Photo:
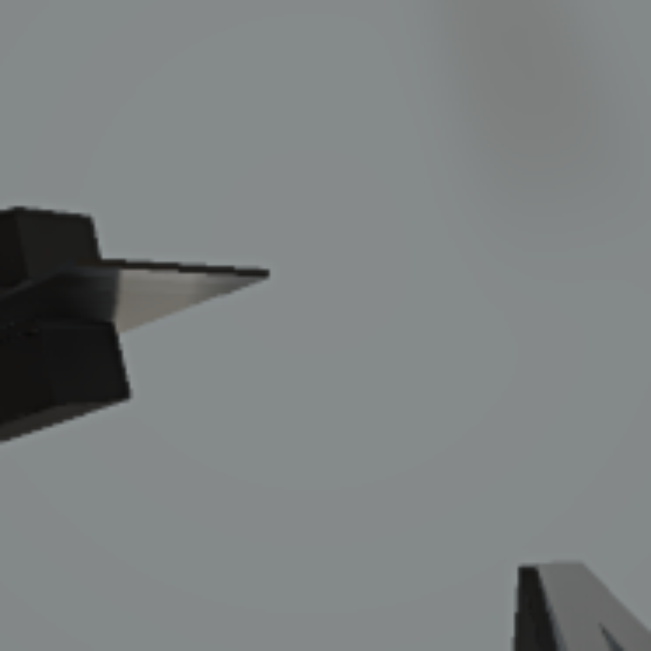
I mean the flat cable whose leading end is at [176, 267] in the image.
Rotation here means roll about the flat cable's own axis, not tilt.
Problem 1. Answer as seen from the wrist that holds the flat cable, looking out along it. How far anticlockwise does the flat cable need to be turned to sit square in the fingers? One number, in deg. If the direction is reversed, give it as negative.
-8
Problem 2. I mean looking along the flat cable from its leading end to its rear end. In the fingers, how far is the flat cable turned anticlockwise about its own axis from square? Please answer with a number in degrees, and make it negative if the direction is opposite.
-8
